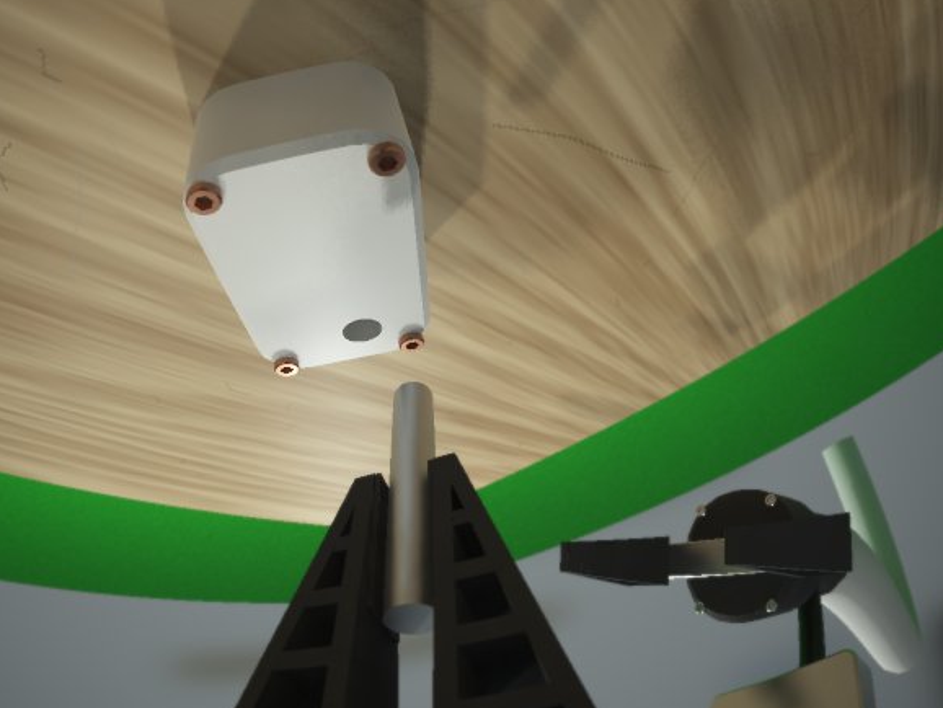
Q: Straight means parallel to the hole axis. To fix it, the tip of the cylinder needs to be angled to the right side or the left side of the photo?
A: It needs to be angled to the left side.
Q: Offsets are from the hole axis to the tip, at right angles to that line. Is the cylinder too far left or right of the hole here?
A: right
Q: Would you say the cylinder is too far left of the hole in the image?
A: No
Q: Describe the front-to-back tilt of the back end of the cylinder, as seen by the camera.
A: Leaning toward the camera
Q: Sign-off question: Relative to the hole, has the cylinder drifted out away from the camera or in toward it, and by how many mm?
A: Out away from the camera, 1.4 mm
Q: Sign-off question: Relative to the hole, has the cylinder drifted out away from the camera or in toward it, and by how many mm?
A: Out away from the camera, 1.4 mm
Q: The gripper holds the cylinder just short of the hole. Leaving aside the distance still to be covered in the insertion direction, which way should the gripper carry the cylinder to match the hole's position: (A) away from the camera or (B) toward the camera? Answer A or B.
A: B
